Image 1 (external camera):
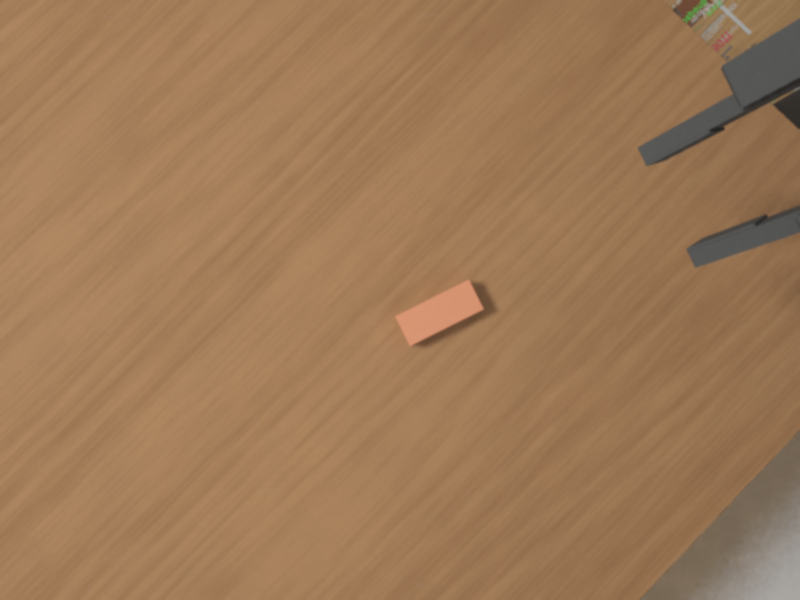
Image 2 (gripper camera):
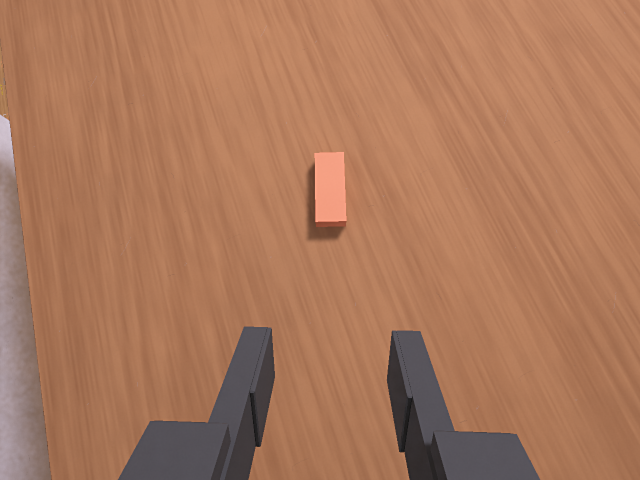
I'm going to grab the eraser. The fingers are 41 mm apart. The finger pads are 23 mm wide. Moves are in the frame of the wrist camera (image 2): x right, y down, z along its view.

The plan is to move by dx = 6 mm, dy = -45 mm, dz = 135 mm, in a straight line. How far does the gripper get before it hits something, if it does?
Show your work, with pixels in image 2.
Path of the gripper's tip: (330, 354) to (333, 233)
Height above the table: 115 mm to -2 mm
After 132 mm, a finger hits the table at (362, 252).
Answer: About 132 mm
